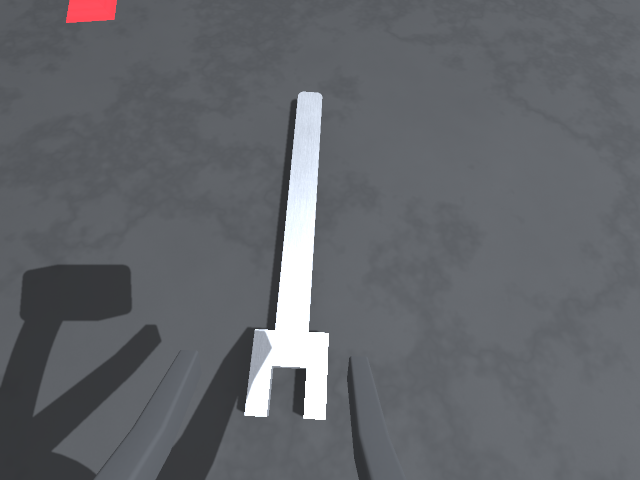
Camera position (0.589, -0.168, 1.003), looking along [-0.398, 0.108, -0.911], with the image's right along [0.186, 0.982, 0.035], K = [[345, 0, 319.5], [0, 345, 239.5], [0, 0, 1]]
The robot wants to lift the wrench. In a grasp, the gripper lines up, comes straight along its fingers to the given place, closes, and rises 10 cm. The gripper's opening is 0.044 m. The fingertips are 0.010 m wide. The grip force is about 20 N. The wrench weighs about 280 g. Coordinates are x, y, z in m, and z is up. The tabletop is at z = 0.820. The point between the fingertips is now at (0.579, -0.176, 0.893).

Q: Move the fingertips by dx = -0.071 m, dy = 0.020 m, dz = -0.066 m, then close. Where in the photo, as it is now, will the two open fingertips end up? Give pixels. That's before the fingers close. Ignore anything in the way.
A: (263, 234) and (341, 237)

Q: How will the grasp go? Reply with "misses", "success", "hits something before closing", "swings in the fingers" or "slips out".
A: success

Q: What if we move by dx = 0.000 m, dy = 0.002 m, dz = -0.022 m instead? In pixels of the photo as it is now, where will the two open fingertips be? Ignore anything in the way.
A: (223, 367) and (347, 371)

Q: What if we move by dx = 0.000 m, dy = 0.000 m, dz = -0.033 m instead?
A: (224, 371) and (339, 375)

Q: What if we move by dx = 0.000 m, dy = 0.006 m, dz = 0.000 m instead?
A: (219, 359) and (366, 364)

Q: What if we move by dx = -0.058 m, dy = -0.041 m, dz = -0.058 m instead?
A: (144, 269) and (232, 272)
